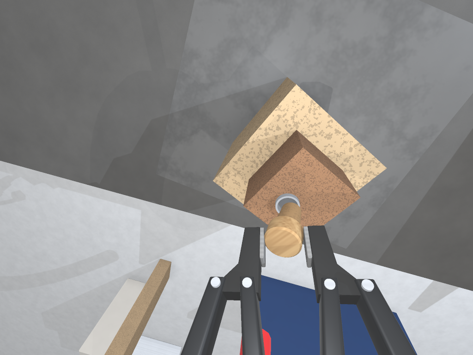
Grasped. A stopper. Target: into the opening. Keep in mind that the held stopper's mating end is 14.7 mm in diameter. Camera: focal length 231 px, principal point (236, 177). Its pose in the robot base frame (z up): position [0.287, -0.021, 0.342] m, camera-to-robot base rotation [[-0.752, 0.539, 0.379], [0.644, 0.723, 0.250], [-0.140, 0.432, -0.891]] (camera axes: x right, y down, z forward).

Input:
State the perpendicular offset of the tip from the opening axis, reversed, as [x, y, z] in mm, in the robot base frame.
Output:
[5.9, 5.9, 0.0]
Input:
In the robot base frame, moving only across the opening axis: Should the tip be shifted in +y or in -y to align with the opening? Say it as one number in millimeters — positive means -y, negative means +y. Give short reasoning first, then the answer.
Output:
Move right ≈ -2.2 mm, along [-0.87, 0.49, 0.00]
Move away from the camera ≈ 8.0 mm, along [0.49, 0.87, 0.00]
y: -2.2 × 0.49 + 8.0 × 0.87 = 5.9 mm
Answer: -5.9
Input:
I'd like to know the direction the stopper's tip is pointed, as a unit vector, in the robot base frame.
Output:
[-0.17, 0.13, -0.98]
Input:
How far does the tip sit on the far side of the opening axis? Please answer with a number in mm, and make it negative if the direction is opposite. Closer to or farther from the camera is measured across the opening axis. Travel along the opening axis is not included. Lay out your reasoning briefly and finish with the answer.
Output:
Tip at (291, 210), opening at (287, 206)
Gap along the axis ≈ 17.8 mm
Pushed straight in, it lands at (289, 196)
Its miss has a component of 9.4 px towards the camera
Scale that way ≈ 1.17 px/mm
Offset = 9.4 / 1.17 = 8.0 mm
Answer: -8.0
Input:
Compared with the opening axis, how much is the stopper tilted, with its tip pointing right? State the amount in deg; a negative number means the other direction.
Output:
13
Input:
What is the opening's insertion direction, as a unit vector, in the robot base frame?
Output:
[0.00, 0.00, -1.00]
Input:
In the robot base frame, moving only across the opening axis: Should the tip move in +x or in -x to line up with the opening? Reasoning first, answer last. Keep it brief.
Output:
Move right ≈ -2.2 mm, along [-0.87, 0.49, 0.00]
Move away from the camera ≈ 8.0 mm, along [0.49, 0.87, 0.00]
x: -2.2 × -0.87 + 8.0 × 0.49 = 5.8 mm
Answer: +x
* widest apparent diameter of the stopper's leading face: 20 px
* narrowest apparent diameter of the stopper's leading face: 16 px
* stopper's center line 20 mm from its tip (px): (286, 229)
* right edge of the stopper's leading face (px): (301, 211)
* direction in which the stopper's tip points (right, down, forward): [0.35, -0.42, 0.84]
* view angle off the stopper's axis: 34°
